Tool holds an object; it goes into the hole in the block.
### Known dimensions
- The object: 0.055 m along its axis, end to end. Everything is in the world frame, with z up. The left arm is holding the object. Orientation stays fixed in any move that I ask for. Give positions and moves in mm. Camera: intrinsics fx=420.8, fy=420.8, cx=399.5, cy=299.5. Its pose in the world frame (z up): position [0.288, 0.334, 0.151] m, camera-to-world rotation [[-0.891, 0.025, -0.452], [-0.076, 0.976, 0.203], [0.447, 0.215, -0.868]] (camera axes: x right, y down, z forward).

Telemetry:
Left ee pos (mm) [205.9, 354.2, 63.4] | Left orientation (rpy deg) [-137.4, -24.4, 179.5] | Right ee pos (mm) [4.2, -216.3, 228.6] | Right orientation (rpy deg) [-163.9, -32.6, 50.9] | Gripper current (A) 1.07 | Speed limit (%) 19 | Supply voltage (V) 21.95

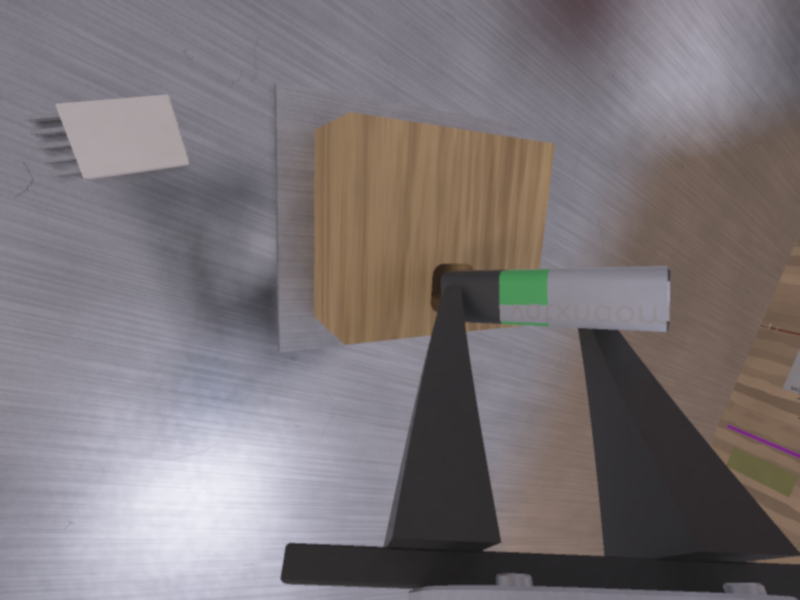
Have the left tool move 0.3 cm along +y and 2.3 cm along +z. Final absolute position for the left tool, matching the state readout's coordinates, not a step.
[205.9, 357.2, 86.4]
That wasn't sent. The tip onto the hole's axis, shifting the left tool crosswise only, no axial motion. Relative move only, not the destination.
[-8.0, -0.1, 0.0]
